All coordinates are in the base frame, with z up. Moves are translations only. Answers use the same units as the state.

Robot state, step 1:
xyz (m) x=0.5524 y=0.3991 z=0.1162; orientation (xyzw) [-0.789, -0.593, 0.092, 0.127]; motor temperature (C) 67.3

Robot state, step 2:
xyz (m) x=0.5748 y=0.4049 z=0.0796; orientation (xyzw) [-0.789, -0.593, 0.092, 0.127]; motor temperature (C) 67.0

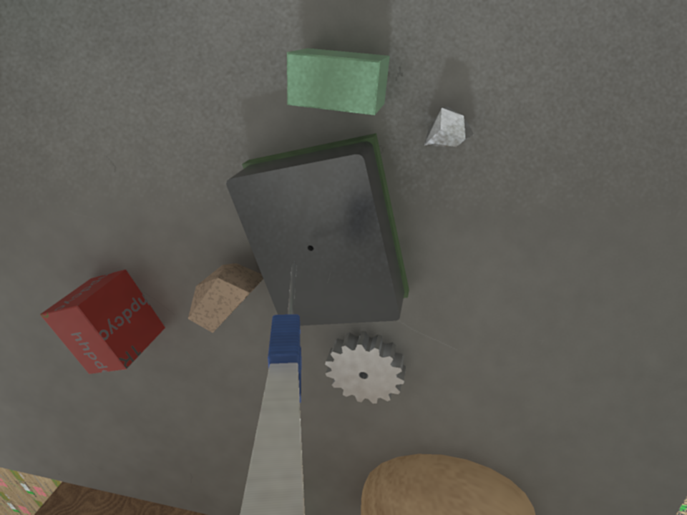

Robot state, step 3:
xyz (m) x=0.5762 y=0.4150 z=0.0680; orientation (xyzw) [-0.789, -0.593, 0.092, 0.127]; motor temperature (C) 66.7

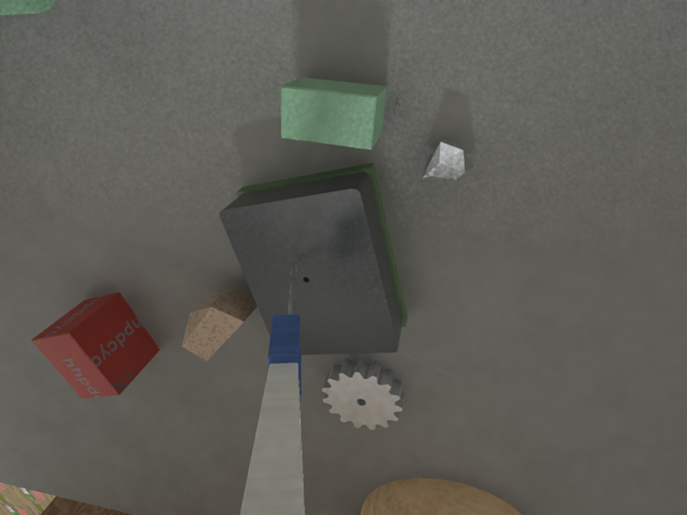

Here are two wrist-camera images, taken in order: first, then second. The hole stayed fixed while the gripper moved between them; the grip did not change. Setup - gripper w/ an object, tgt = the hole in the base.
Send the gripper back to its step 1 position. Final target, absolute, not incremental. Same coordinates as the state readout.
x=0.5524 y=0.3991 z=0.1162
